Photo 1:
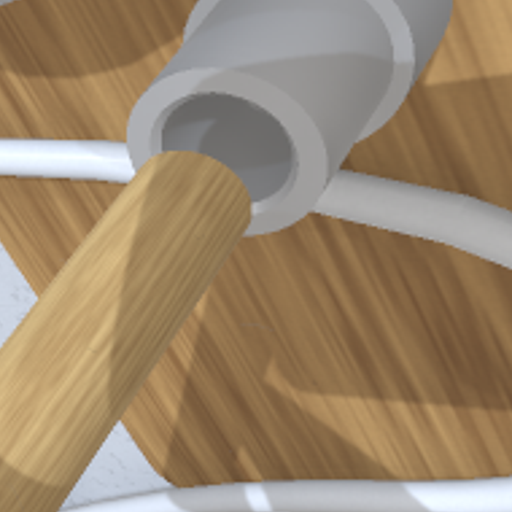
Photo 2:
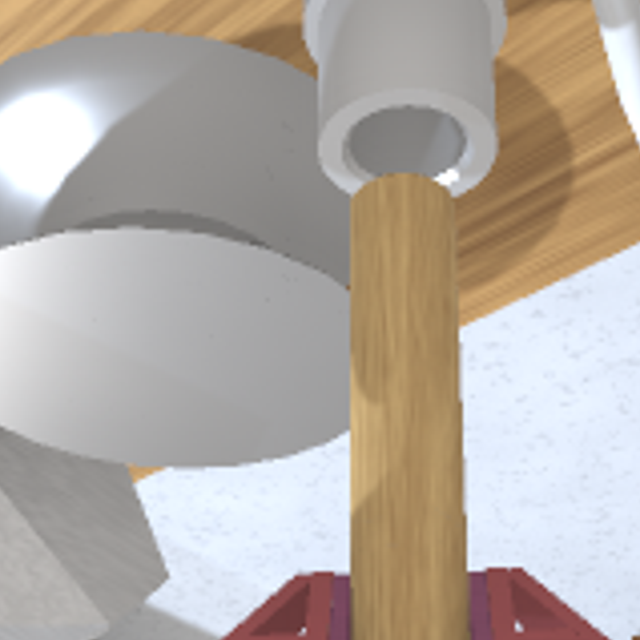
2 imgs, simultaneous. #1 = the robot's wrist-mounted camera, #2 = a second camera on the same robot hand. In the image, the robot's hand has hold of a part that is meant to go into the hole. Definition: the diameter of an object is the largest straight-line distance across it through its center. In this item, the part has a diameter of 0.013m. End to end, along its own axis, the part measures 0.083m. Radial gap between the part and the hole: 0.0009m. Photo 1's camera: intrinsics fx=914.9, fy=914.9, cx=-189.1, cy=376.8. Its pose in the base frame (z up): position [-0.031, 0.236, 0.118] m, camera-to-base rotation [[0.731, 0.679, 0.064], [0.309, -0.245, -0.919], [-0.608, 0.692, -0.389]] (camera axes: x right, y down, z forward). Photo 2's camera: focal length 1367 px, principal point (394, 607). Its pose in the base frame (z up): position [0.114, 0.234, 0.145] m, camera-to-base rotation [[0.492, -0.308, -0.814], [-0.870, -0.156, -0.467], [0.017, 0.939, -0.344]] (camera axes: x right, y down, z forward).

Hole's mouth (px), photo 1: (220, 156)
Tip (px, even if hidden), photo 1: (194, 195)
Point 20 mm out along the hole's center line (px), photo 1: (137, 271)
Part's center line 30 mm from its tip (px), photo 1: (56, 386)
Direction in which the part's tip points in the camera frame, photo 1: [0.61, -0.69, 0.39]
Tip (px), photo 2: (402, 201)
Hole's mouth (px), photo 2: (407, 151)
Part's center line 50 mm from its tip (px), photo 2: (409, 577)
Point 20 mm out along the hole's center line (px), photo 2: (411, 287)
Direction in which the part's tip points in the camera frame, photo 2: [-0.01, -0.94, 0.35]
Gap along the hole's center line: 7.8 mm
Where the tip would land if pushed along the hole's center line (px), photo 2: (401, 149)
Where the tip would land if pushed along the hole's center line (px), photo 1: (225, 152)
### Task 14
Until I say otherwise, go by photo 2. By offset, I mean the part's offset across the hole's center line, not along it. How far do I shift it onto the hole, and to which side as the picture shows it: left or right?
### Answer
0.8 mm to the right
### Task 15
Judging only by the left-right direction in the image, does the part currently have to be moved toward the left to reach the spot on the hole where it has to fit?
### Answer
No
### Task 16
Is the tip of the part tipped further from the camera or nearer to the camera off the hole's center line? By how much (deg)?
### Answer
0°
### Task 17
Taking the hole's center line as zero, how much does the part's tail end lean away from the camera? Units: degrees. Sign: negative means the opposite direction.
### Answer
0
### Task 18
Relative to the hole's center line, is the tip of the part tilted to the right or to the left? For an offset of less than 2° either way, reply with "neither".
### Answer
neither
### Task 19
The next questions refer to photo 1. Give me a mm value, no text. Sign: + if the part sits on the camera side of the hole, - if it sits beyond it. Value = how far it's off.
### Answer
0.9
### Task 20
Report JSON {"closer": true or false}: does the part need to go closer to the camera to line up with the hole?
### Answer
{"closer": false}
